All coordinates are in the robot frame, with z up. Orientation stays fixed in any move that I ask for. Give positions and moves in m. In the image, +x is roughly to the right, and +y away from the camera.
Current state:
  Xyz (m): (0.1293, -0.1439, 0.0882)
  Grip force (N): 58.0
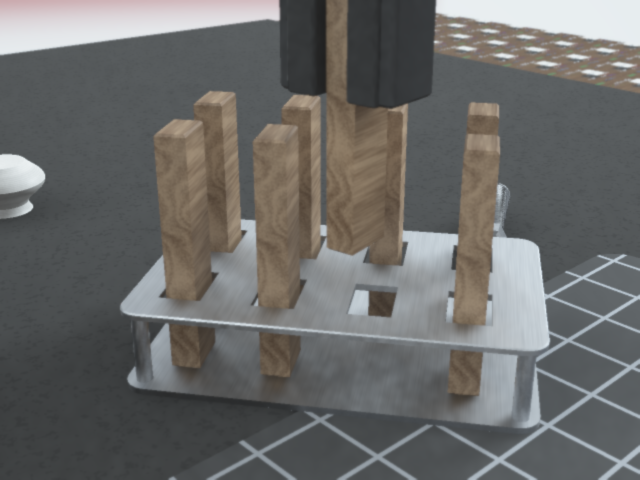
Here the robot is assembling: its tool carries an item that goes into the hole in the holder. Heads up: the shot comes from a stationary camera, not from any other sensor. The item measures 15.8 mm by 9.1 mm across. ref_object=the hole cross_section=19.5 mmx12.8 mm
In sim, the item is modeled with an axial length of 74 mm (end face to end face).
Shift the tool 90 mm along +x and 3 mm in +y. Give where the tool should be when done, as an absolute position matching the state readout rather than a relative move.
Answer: (0.2193, -0.1409, 0.0882)
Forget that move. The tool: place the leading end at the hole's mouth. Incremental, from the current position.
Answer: (0.0054, -0.0007, -0.0172)
